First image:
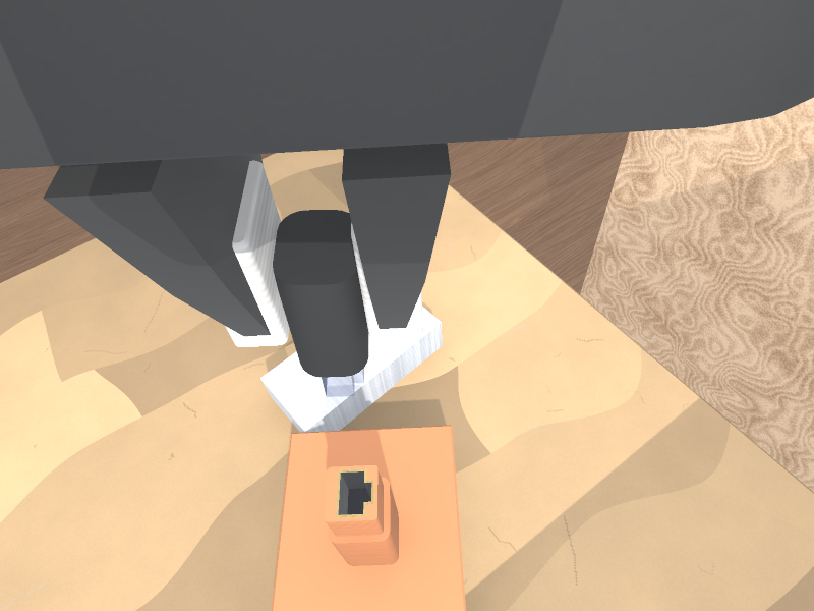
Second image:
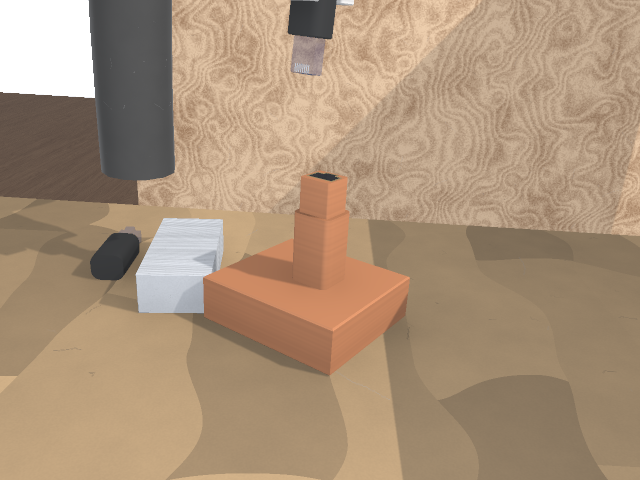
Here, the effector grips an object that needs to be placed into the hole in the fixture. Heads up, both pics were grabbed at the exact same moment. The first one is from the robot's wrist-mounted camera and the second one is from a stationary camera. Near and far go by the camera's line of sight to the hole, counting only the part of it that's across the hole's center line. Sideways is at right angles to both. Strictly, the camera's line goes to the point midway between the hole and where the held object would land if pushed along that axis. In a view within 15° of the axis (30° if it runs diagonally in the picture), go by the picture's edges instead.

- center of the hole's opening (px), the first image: (351, 492)
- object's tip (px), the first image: (341, 375)
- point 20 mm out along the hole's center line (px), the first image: (339, 468)
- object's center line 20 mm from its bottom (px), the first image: (333, 330)
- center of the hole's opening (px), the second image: (324, 176)
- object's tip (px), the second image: (305, 73)
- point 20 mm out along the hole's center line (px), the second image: (327, 131)
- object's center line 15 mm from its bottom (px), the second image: (309, 36)
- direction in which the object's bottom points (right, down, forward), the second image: [-0.12, 0.94, 0.32]
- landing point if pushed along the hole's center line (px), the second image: (301, 168)
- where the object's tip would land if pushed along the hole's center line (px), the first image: (364, 442)

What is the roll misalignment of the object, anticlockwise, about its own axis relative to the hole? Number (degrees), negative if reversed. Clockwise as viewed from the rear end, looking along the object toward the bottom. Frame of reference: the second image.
1

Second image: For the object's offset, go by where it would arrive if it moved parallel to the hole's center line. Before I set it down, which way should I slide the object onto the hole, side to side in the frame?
Right

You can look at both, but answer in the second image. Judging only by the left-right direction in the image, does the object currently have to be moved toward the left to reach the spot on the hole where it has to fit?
No

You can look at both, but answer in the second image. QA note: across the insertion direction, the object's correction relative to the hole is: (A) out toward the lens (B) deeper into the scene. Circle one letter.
A

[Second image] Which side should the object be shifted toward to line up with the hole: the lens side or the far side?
the lens side

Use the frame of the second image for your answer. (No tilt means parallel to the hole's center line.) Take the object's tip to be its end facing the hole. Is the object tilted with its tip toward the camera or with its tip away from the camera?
It's tilted 3° with its tip toward the camera.

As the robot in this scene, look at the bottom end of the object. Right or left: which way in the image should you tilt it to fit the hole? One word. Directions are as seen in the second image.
right

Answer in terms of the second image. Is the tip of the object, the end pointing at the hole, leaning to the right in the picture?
No
